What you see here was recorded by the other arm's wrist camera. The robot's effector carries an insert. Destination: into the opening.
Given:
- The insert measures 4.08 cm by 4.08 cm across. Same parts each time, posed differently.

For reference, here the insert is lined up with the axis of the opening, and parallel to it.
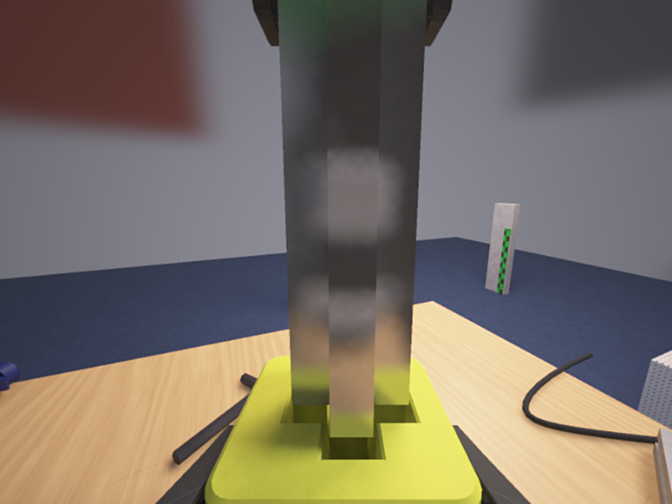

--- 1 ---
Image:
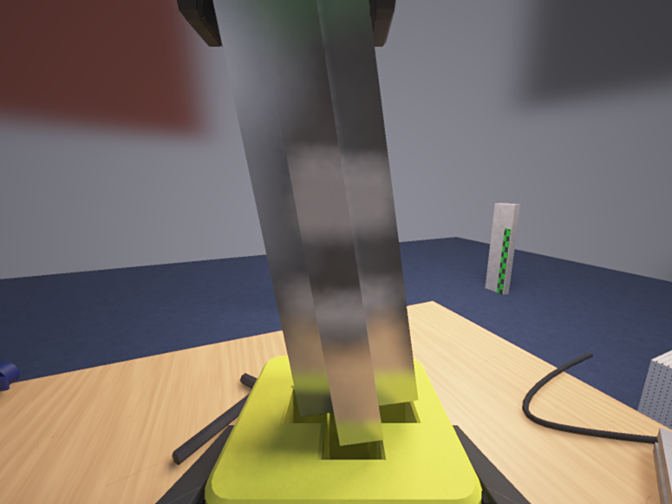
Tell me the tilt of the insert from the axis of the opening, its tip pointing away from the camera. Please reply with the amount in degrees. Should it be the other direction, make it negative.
1
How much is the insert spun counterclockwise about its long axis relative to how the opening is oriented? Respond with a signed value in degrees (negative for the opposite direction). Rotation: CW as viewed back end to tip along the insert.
0
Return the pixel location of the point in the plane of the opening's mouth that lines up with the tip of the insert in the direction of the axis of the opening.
(358, 406)
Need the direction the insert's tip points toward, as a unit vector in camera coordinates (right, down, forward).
[0.16, 0.97, 0.17]
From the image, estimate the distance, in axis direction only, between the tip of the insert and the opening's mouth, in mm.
3

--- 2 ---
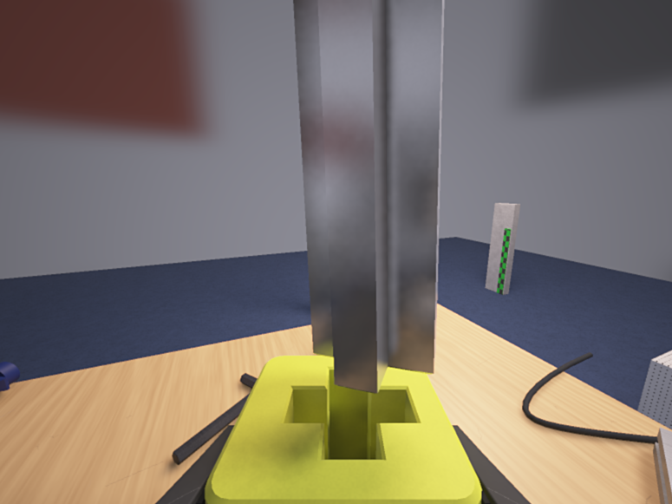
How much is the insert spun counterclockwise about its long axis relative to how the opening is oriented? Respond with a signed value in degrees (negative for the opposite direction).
-21
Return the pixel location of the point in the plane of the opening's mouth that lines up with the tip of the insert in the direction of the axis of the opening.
(372, 408)
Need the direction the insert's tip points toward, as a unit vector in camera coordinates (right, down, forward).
[0.03, 0.98, 0.17]
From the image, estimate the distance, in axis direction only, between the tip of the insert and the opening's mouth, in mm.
21

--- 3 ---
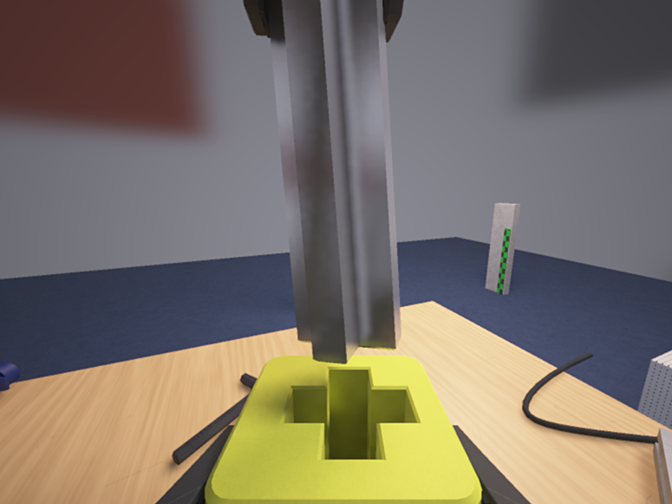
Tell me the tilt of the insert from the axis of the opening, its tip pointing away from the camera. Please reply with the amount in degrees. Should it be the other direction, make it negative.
-4
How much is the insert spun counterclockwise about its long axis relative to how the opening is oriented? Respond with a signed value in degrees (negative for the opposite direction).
-20
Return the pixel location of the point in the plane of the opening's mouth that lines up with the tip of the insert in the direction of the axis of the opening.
(349, 379)
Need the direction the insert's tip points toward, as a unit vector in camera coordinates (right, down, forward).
[0.07, 0.99, 0.10]
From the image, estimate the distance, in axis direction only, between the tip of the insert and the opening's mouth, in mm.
18

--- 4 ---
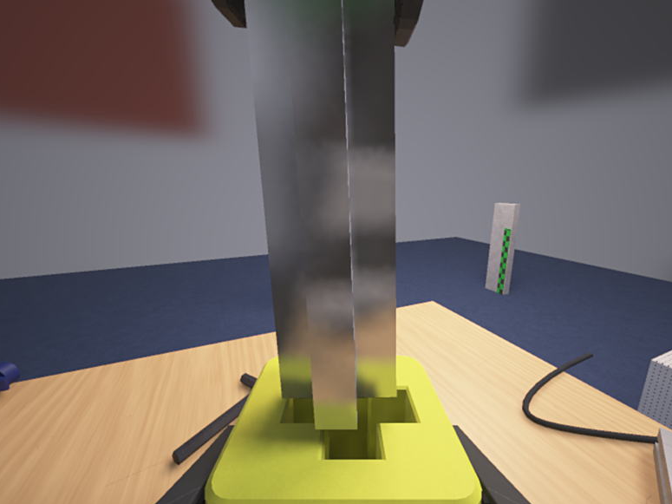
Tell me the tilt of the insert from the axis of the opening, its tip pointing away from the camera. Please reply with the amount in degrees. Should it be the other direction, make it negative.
1
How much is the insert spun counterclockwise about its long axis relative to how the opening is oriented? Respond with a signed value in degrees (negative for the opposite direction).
-2
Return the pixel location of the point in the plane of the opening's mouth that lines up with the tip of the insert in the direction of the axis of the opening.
(339, 398)
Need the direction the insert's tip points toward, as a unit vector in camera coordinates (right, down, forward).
[0.04, 0.98, 0.19]
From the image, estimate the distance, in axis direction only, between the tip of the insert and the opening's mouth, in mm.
4
